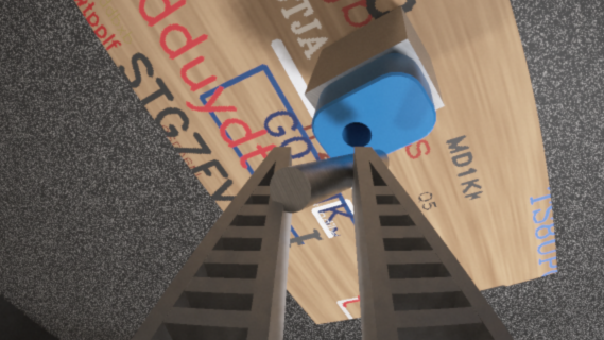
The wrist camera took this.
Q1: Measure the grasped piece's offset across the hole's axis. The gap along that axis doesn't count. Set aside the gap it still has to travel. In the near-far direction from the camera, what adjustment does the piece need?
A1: Move it farther from the camera.
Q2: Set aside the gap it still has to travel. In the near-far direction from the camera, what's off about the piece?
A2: It's too near the camera.
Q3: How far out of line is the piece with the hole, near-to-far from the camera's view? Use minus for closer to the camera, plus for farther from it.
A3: -0.8 mm
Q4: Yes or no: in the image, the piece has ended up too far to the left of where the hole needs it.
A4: No
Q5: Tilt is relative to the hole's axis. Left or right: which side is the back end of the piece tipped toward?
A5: Left
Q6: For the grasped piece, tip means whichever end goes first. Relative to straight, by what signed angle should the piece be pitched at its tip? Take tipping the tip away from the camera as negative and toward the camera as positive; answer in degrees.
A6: +29°
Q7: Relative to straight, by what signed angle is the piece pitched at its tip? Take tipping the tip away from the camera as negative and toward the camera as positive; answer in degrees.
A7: -29°
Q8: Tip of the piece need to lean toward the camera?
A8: Yes
